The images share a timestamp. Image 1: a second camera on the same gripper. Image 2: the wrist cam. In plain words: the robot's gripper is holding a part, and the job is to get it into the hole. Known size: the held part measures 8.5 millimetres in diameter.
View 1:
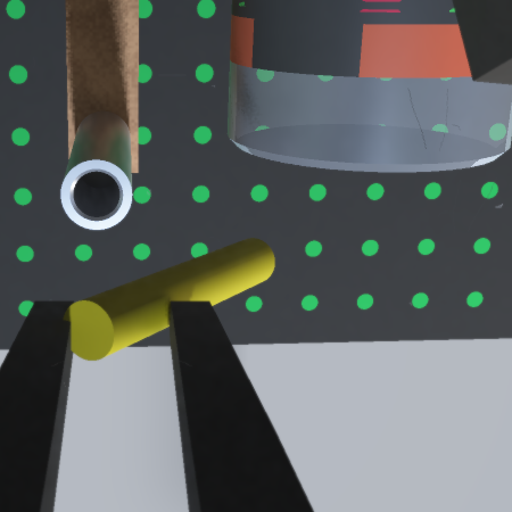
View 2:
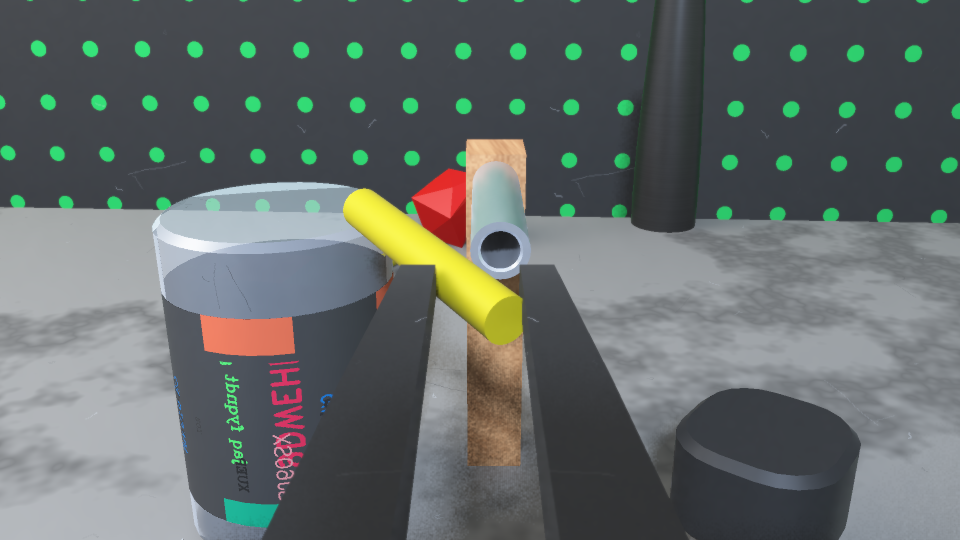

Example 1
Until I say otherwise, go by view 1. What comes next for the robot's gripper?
Tilt the part's tail end 30 degrees right and 12 degrees to the far side, pivoting on its tip. Move the part 0.0265 m left and 0.0166 m to the near side. Then slide it straight in.
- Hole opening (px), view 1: x=96, y=195
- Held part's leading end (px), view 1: x=253, y=260
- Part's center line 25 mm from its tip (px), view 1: x=191, y=287
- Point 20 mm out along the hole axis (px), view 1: x=93, y=223
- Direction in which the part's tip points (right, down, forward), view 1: [0.52, -0.21, 0.83]
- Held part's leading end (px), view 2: x=362, y=208
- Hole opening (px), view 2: x=500, y=250
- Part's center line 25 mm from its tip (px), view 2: x=417, y=250
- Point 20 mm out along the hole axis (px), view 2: x=502, y=283
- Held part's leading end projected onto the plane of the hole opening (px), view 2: x=365, y=201
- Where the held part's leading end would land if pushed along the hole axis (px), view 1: x=250, y=252
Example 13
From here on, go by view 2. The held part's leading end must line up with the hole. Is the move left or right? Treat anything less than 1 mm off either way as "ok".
Right
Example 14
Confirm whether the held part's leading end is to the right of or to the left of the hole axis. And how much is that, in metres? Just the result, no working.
0.0308 m left
